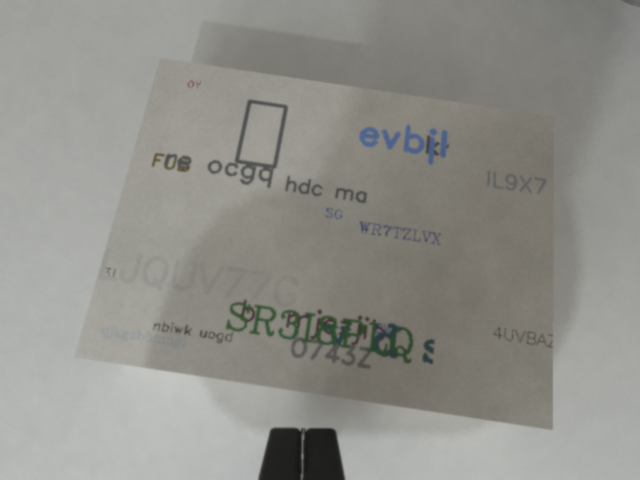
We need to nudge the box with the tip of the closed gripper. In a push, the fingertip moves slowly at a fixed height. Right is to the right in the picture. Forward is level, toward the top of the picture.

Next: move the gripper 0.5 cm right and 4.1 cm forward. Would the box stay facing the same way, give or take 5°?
Yes

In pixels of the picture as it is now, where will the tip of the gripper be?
(317, 322)

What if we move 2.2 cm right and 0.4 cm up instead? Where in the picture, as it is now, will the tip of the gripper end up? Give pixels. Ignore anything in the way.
(372, 456)
